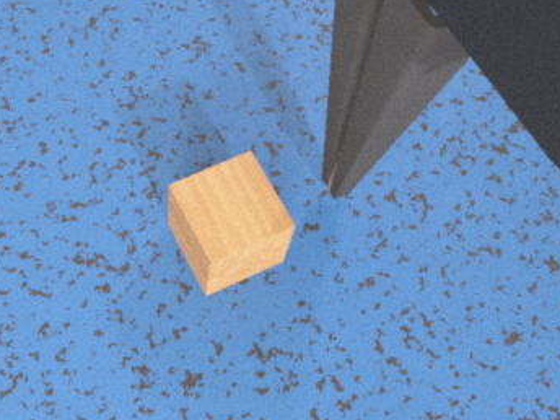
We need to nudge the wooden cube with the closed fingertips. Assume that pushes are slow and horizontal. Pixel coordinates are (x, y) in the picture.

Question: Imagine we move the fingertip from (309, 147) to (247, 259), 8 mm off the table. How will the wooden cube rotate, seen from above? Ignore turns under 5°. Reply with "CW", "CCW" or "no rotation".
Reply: CW
